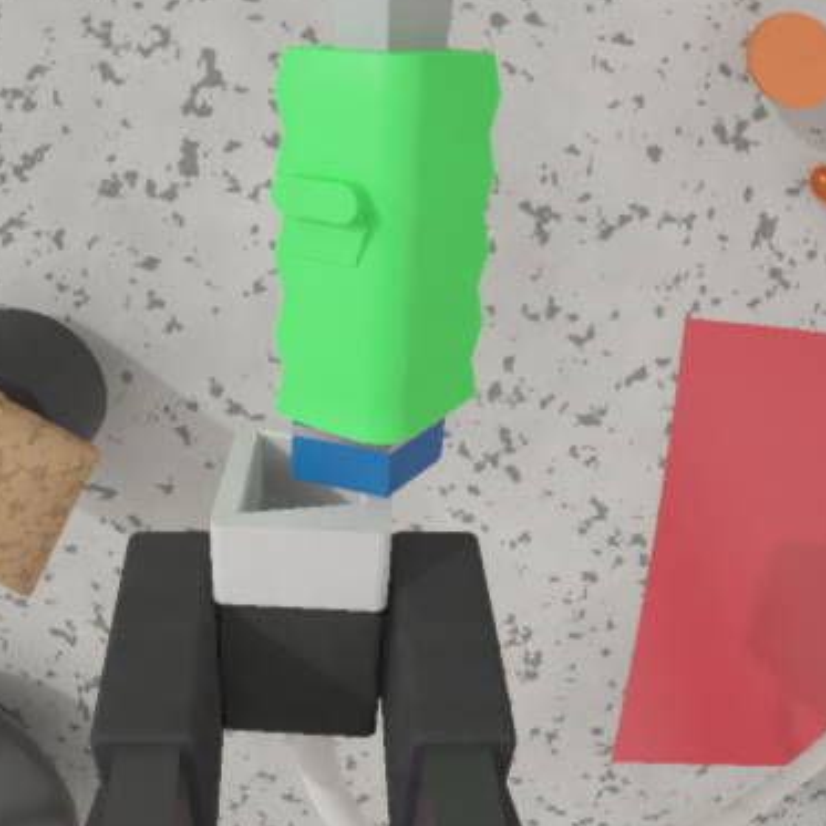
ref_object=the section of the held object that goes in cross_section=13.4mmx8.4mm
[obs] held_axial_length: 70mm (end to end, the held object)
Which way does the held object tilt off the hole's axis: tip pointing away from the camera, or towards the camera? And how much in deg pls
0 degrees
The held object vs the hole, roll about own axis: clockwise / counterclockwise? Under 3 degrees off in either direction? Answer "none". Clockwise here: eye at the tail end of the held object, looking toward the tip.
Clockwise
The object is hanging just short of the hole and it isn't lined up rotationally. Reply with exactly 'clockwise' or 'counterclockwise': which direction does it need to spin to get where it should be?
counterclockwise
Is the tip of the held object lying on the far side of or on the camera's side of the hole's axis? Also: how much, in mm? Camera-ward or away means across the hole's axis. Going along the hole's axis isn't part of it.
Camera's side, 0.1 mm
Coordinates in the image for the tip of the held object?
[374, 465]
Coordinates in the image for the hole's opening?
[307, 470]
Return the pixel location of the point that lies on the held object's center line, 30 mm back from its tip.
[390, 127]
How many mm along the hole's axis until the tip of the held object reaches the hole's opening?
0.8 mm
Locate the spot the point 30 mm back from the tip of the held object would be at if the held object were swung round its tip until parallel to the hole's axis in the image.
[390, 127]
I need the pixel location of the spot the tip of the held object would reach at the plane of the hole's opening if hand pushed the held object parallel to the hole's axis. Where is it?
[374, 473]
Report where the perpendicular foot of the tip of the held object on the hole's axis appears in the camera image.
[308, 462]
